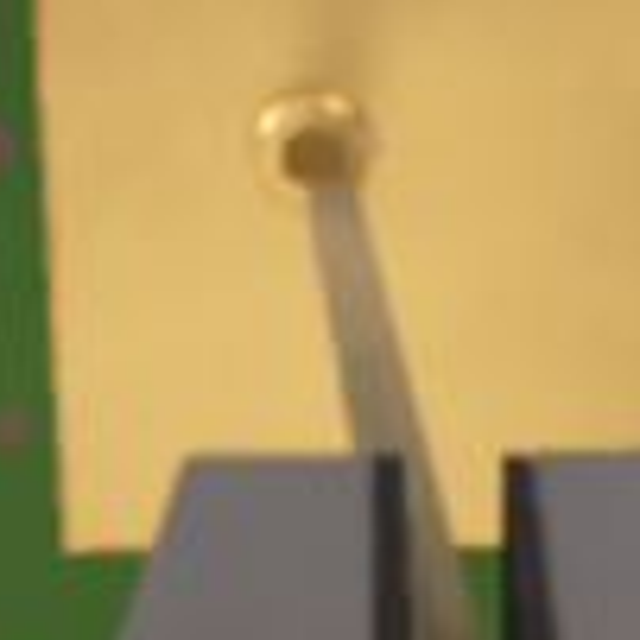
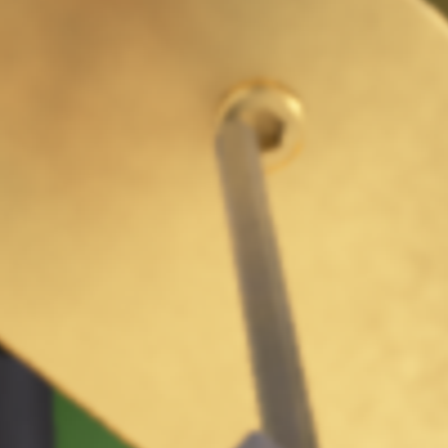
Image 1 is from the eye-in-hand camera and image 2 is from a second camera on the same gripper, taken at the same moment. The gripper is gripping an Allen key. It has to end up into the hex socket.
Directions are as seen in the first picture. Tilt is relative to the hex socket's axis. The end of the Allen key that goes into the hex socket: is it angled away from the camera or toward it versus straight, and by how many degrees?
Away from the camera, 7°

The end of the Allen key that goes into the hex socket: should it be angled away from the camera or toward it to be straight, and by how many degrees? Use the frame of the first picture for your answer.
Toward the camera, 7°

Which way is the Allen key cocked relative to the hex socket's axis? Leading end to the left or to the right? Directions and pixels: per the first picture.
Left

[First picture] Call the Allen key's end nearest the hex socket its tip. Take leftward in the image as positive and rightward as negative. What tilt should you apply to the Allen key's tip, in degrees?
-3°

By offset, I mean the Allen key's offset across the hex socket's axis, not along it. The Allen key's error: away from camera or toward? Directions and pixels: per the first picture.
Away from the camera.

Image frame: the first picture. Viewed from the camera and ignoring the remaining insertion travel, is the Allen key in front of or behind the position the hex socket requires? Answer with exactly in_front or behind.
behind

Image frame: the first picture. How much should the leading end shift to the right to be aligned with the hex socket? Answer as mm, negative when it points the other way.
-1.1
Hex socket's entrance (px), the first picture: (312, 157)
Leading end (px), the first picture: (332, 202)
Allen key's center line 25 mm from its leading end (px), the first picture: (362, 330)
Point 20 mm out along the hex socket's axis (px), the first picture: (310, 301)
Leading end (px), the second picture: (234, 136)
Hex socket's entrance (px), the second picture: (260, 131)
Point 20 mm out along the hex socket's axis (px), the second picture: (269, 222)
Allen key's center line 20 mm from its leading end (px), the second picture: (258, 266)
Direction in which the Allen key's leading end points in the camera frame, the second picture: [-0.08, -0.54, 0.84]
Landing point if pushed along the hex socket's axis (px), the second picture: (233, 126)
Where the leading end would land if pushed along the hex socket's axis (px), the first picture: (332, 187)

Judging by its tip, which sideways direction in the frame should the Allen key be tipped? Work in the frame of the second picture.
Right

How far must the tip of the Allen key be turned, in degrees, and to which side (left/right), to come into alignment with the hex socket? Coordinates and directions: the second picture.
3 degrees, right

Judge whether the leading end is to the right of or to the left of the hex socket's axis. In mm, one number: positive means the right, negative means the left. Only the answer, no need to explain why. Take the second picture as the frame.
-1.9

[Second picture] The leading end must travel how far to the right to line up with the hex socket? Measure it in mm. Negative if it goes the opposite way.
+1.9
